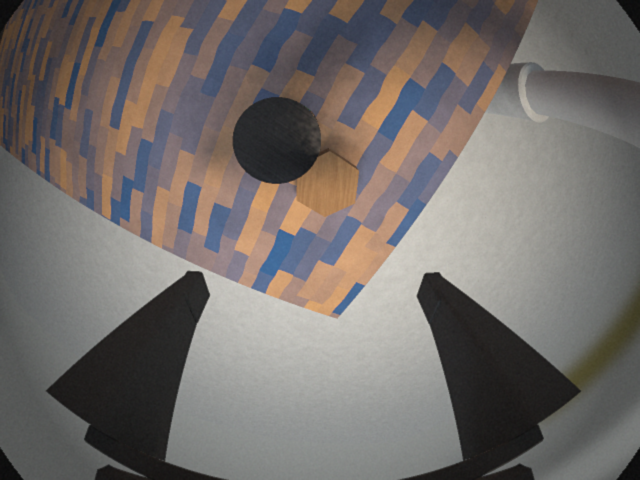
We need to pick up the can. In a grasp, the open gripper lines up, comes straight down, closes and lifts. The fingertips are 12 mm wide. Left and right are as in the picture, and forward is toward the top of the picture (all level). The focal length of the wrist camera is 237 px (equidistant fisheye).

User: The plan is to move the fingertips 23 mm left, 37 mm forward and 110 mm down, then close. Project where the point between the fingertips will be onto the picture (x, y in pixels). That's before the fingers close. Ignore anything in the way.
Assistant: (284, 153)

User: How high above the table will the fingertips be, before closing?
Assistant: 88 mm

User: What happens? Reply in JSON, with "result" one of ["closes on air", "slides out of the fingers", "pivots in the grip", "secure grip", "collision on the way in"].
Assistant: {"result": "secure grip"}

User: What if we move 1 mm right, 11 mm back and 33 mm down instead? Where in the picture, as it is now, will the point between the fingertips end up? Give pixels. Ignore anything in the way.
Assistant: (315, 263)

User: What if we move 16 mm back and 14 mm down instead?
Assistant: (313, 292)
